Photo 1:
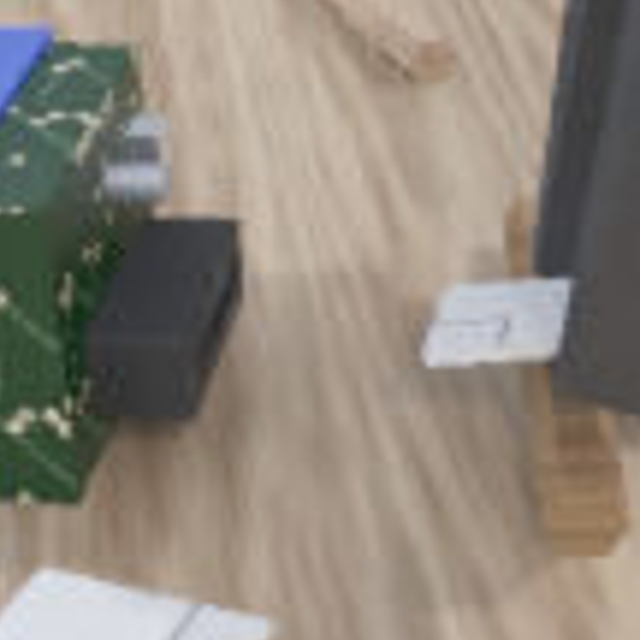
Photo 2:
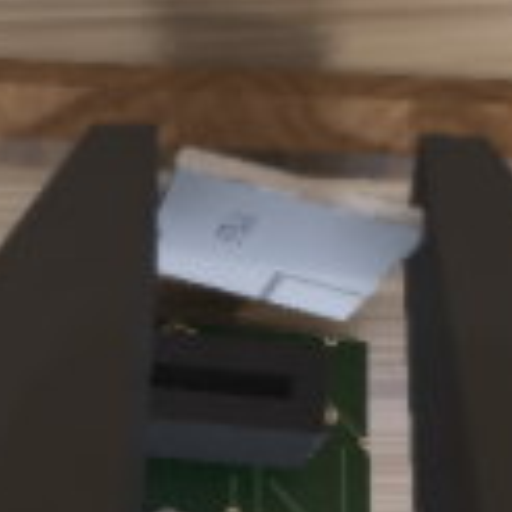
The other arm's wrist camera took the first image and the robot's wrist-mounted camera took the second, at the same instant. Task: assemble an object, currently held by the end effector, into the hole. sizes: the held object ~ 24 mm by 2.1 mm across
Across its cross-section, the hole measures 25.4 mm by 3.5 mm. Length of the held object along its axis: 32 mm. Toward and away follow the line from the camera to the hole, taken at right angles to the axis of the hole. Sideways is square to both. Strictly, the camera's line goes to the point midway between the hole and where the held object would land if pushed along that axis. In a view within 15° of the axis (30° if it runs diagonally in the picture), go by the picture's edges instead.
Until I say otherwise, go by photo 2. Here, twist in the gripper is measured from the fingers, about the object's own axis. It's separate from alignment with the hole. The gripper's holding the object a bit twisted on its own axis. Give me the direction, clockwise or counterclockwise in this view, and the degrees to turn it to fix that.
Counterclockwise, 10°
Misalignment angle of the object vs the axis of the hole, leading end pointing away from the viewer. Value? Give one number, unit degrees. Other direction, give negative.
8
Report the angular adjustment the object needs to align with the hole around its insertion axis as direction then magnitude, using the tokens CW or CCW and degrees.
CCW 9
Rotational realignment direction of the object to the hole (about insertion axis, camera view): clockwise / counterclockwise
counterclockwise
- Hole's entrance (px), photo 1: (218, 316)
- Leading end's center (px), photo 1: (435, 325)
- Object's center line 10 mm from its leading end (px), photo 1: (510, 319)
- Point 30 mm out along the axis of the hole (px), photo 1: (439, 326)
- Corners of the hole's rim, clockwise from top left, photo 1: (235, 260), (236, 282), (199, 376), (198, 353)
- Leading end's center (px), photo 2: (242, 285)
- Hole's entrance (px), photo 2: (197, 378)
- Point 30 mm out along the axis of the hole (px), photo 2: (243, 282)
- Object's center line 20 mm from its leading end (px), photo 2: (279, 229)
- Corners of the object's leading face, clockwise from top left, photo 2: (140, 249), (347, 303), (343, 321), (135, 266)
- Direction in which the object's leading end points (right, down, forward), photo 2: [-0.16, 0.28, 0.95]
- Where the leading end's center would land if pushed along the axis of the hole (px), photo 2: (197, 379)
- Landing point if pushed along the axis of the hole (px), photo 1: (218, 315)
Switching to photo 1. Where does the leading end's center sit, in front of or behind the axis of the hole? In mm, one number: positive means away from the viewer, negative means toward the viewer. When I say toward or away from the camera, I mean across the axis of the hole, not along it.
0
